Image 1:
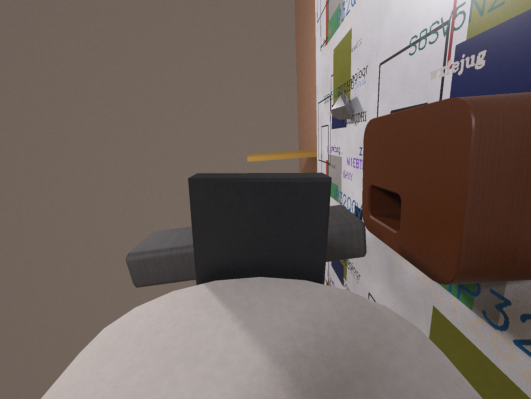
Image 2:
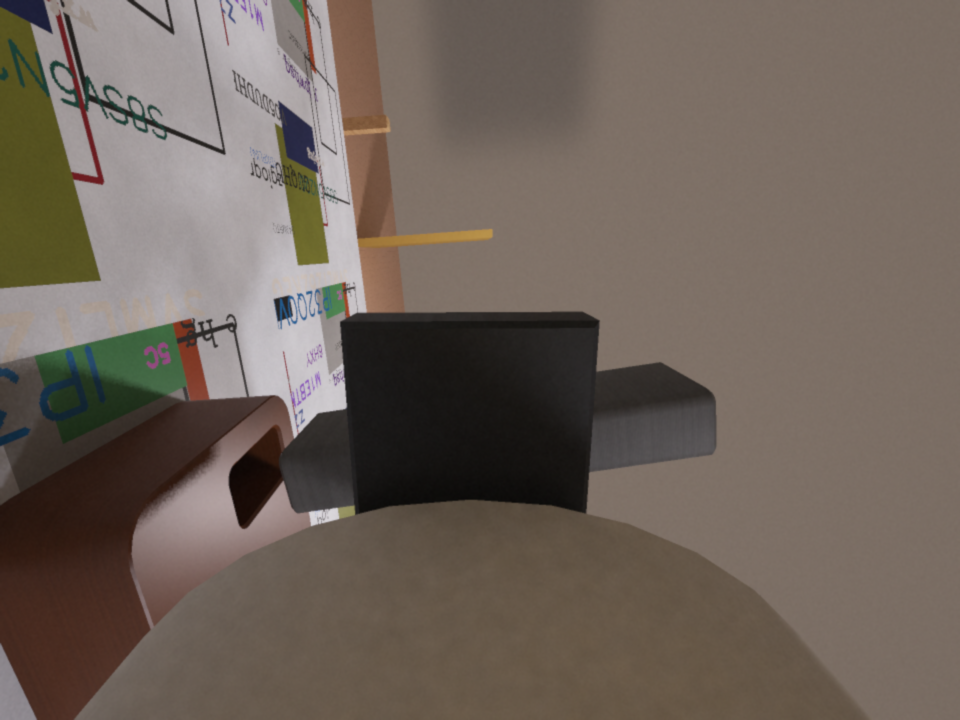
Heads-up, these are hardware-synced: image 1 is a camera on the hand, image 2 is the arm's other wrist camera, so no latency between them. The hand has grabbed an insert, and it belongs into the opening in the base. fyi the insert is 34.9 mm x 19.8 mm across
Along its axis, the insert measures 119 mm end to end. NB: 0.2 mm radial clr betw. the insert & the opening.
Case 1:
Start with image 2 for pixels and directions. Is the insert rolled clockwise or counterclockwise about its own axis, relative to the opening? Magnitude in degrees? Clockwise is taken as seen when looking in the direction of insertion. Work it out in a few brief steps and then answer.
Across its leading end, its midline runs from (299, 433) to (312, 483)
Matched to the opening, that would run from (299, 434) to (313, 483)
So it's rolled about 2° clockwise
=> clockwise, 2 degrees
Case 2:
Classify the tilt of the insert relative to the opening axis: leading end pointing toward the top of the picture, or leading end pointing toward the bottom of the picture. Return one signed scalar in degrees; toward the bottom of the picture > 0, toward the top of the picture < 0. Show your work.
Leading end at (306, 459)
50 mm back along its center line: (462, 436)
If it were straight, that would be at (464, 448)
The difference has a component of 12.3 px toward the top of the picture
At about 3.25 px/mm, that's 12.3 / 3.25 = 3.8 mm
Its rear end leans asin(3.8 / 50) = 4° that way, so its leading end points toward the bottom of the picture
=> 4
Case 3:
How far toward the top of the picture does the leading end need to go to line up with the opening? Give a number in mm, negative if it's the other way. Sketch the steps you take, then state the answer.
Leading end at (306, 459), opening at (262, 472)
Gap along the axis ≈ 20.0 mm
Pushed straight in, it lands at (243, 463)
Its miss has a component of 10.4 px toward the top of the picture
Scale that way ≈ 3.13 px/mm
Offset = 10.4 / 3.13 = 3.3 mm
=> -3.3
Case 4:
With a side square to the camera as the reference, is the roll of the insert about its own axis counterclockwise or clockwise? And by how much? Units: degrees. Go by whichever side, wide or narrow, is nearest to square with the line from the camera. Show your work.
Across its leading end, its midline runs from (299, 433) to (312, 483)
Square to the camera, that would run from (304, 431) to (308, 487)
So it's rolled about 24° counterclockwise
=> counterclockwise, 24 degrees
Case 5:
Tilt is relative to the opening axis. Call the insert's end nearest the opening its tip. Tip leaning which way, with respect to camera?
Away from the camera.
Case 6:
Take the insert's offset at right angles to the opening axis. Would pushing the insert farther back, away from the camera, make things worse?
No
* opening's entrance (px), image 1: (382, 206)
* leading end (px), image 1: (353, 228)
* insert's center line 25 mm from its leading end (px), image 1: (308, 234)
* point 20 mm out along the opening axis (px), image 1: (347, 209)
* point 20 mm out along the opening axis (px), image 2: (320, 468)
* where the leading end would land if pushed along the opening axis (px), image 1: (389, 225)
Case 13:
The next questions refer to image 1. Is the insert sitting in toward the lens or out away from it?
in
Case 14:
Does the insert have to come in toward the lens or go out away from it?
out
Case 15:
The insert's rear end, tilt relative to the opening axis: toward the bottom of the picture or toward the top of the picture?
down
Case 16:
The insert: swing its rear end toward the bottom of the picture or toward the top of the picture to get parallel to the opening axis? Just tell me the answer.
up
